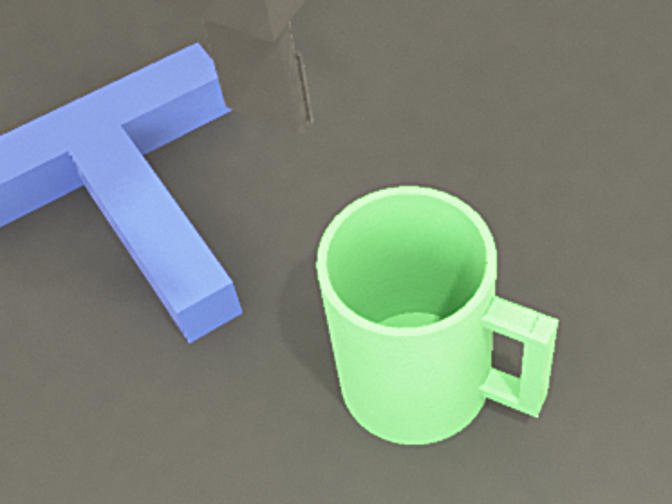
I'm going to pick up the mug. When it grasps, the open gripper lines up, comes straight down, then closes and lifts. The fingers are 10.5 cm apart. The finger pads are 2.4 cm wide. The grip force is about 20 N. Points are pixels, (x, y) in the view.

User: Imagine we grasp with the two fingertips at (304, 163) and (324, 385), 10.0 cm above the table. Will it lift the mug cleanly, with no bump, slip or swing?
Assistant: No.
